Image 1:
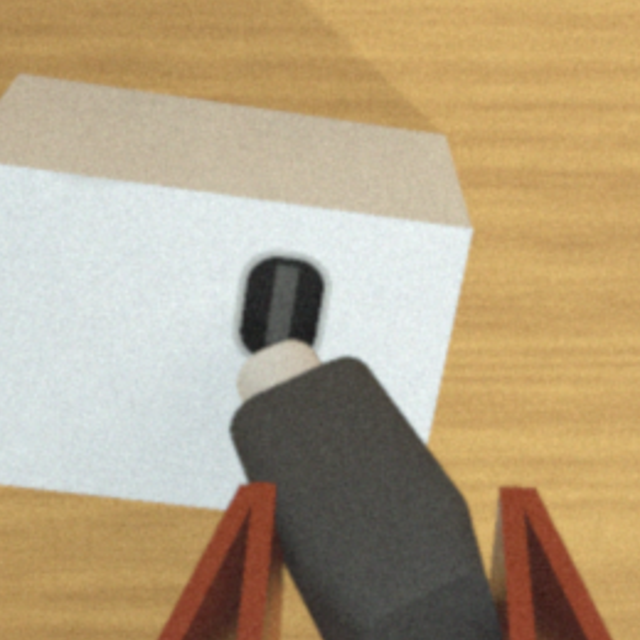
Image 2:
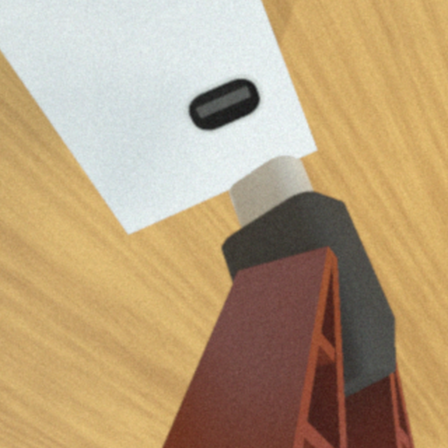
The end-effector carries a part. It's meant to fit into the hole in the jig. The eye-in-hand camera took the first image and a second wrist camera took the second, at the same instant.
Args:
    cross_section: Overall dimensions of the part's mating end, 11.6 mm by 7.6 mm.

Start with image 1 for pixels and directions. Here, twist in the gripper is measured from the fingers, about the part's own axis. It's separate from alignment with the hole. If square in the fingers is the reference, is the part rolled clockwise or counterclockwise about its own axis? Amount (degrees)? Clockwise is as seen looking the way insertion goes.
counterclockwise, 13°

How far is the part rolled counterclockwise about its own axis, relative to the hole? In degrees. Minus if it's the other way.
+24

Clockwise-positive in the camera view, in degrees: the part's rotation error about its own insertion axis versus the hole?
-24°

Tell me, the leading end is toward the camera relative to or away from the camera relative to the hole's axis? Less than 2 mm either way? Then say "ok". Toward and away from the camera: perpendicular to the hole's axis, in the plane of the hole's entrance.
ok

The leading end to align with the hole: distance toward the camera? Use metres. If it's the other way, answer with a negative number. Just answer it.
-0.001

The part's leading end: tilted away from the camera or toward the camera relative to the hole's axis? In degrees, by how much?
toward, 4°

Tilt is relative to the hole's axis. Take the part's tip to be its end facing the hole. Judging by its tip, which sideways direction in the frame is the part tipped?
Left
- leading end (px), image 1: (283, 394)
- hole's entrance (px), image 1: (281, 309)
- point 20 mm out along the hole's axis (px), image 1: (276, 410)
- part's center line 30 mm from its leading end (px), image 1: (426, 630)
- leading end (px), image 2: (264, 176)
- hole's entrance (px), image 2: (224, 104)
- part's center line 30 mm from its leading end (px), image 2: (340, 373)
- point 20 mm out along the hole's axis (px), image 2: (254, 179)
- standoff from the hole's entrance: 0.020 m
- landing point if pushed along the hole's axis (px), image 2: (233, 102)
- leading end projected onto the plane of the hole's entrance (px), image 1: (287, 297)

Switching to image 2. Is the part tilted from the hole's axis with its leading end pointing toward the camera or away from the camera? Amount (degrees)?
toward, 22°

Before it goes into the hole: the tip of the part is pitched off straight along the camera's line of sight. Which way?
Toward the lens
